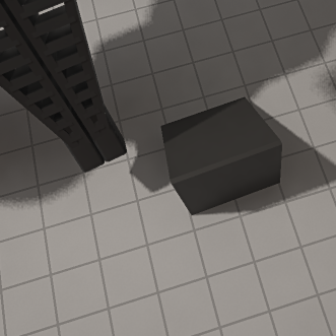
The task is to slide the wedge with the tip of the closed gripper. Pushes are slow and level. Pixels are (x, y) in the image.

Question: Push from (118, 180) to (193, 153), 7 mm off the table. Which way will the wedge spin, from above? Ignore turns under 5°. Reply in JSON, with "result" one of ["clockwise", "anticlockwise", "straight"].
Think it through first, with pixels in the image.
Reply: In the image, it goes mostly right.
The center of mass is at (220, 155). Projected to the push's height, it's at (222, 161).
The push's line passes above the center of mass.
Pushing right, above the center of mass, turns it clockwise.
Answer: {"result": "clockwise"}
